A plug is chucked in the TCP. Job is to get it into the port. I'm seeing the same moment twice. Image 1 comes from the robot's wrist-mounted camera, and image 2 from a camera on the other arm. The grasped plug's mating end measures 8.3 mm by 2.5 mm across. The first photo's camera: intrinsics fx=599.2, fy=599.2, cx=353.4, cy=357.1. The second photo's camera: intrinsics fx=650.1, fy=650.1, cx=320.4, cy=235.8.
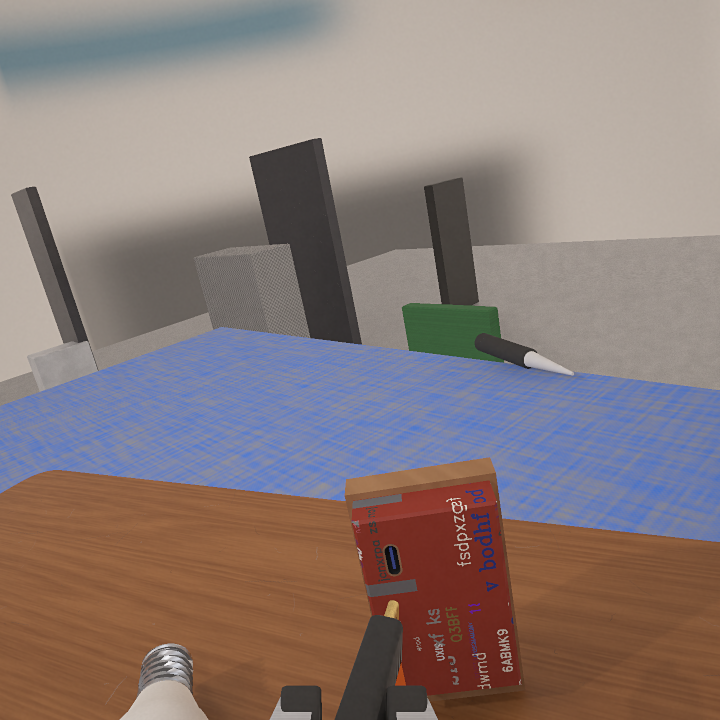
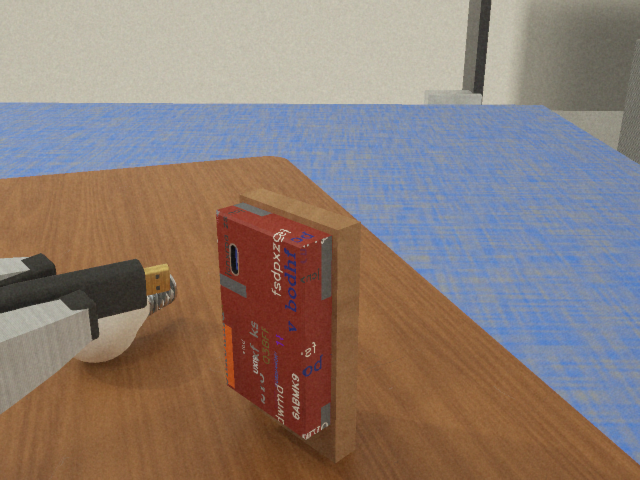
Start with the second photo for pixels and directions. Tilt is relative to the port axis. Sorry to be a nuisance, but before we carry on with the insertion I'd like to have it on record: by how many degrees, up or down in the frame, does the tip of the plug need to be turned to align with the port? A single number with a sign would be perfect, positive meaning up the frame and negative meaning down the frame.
+7°
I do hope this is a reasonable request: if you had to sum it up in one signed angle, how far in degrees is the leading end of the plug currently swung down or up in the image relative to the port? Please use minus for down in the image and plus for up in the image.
-7°
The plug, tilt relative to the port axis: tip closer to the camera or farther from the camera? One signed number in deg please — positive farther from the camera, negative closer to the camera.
-13
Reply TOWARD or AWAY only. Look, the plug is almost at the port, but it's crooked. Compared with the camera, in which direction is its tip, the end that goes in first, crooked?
TOWARD
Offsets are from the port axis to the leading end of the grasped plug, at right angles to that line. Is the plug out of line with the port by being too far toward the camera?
Yes
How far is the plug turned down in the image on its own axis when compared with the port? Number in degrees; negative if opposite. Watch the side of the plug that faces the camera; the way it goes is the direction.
11
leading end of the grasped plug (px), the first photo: [393, 614]
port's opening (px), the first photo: [392, 560]
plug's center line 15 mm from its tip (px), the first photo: [377, 667]
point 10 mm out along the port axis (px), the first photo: [393, 585]
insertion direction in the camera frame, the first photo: [0.04, -0.31, 0.95]
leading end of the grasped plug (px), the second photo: [168, 277]
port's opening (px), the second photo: [234, 259]
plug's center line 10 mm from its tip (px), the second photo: [130, 285]
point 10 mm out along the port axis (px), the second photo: [205, 269]
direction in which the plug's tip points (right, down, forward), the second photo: [0.87, -0.19, 0.46]
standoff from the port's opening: 21.6 mm
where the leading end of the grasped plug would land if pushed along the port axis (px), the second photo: [234, 254]
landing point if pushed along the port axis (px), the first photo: [391, 554]
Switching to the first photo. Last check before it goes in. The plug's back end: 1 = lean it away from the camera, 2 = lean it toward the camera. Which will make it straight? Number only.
2
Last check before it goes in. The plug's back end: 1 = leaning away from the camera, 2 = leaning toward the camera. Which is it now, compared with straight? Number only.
1
